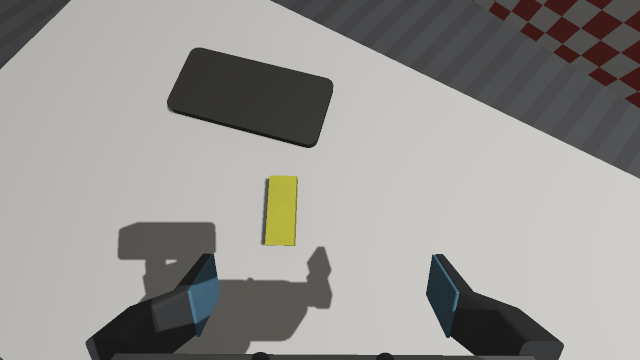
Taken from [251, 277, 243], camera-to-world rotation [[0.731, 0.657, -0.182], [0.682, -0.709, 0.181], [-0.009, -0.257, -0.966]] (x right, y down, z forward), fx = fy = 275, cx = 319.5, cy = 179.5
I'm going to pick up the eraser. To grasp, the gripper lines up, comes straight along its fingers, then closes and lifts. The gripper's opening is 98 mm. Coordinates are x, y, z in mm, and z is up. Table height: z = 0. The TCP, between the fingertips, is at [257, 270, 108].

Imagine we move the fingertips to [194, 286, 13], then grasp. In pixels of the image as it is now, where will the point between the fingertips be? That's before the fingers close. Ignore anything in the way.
[281, 197]

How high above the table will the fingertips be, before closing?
13 mm

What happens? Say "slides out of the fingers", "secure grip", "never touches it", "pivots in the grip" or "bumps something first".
secure grip
